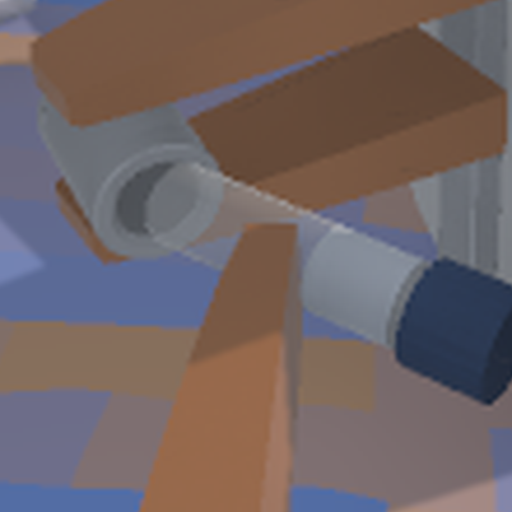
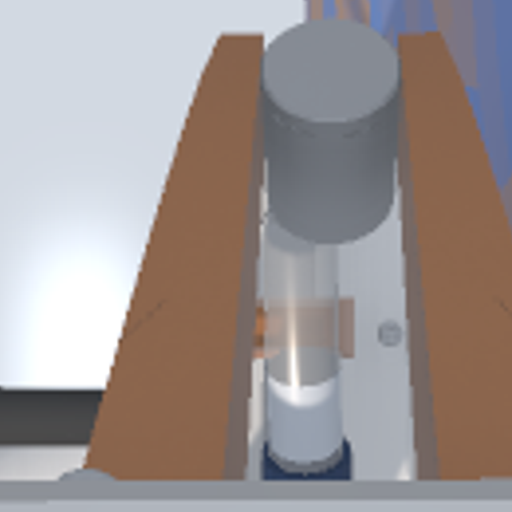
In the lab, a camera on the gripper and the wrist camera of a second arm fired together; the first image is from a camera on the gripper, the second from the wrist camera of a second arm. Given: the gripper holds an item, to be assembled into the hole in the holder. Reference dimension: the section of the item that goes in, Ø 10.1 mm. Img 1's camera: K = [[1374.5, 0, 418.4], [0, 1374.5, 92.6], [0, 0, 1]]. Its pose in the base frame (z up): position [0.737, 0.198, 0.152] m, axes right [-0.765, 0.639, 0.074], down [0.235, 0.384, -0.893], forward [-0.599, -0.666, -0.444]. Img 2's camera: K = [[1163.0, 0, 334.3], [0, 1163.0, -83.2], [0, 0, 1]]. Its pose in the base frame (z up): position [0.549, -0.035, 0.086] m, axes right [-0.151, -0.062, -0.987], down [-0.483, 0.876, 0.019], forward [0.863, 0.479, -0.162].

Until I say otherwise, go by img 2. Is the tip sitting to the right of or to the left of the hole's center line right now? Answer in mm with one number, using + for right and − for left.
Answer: -4.4
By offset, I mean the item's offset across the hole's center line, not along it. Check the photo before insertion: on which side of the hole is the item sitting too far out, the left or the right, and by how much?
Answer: The left, 4.4 mm
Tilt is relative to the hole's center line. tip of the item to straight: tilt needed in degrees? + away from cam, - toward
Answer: -30°
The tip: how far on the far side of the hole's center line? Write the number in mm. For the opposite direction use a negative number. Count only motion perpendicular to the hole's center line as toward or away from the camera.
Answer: 0.3
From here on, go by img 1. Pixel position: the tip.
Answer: [170, 200]
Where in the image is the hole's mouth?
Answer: [161, 204]
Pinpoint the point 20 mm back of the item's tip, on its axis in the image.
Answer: [310, 261]
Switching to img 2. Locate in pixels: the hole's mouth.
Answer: [330, 192]
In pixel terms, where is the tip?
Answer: [298, 214]
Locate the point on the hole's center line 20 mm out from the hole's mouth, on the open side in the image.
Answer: [331, 279]
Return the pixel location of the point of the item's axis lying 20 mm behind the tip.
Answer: [303, 351]
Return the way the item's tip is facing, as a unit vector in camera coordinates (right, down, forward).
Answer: [-0.03, -0.99, -0.16]
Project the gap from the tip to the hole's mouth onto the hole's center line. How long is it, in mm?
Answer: 5.1 mm
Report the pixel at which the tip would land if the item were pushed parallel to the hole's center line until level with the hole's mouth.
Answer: [297, 190]
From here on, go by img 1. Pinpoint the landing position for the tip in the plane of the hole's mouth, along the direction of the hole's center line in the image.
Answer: [155, 177]
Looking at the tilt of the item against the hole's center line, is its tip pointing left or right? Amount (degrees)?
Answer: 27° left
